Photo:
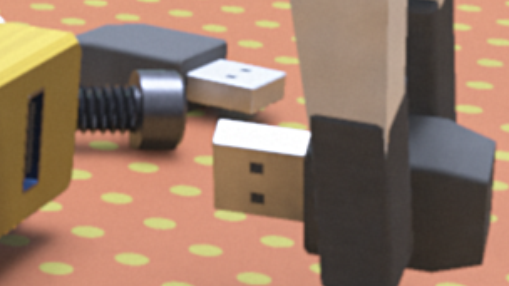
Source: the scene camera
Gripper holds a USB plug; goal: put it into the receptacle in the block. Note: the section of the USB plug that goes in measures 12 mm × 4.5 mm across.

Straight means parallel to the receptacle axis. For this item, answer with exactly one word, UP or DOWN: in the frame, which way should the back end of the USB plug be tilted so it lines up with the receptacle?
DOWN
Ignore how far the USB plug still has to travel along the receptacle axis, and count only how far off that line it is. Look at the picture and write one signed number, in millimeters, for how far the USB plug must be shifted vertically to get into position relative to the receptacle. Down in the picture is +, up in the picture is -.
+1 mm
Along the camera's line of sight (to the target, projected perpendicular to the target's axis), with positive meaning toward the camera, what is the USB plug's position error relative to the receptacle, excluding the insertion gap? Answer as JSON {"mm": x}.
{"mm": -1}
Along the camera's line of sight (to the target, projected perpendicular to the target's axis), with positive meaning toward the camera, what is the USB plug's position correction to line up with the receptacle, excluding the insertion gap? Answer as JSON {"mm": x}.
{"mm": 1}
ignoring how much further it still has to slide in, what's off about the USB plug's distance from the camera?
it's too far
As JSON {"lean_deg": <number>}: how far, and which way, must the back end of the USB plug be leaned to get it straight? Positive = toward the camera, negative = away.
{"lean_deg": 7}
